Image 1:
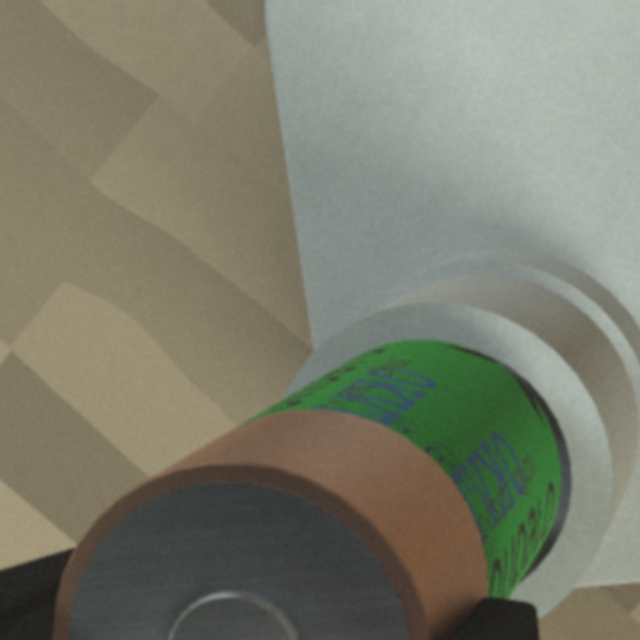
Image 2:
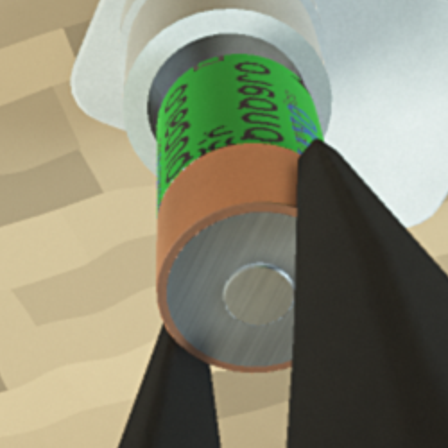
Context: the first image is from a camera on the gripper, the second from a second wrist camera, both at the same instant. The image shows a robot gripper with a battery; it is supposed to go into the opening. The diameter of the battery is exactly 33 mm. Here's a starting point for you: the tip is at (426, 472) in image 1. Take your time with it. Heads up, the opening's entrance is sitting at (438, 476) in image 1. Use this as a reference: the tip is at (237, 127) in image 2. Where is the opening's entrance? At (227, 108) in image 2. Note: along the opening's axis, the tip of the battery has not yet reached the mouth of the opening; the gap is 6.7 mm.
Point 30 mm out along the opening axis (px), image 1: (370, 547)
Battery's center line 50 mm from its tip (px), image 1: (284, 611)
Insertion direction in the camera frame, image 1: [0.11, -0.12, 0.99]
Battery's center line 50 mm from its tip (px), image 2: (254, 256)
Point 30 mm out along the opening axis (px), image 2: (234, 176)
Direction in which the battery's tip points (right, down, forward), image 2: [-0.03, -0.48, 0.88]
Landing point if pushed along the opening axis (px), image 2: (235, 113)
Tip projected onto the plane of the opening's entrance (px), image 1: (439, 459)
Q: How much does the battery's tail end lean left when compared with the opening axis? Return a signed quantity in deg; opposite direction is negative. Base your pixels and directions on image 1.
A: +0.4
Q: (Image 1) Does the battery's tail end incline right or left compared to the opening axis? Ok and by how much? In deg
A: Left, 0.4 deg
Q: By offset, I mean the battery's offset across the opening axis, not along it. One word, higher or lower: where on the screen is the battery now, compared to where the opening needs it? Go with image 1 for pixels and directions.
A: higher
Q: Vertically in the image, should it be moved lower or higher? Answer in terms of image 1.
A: Lower
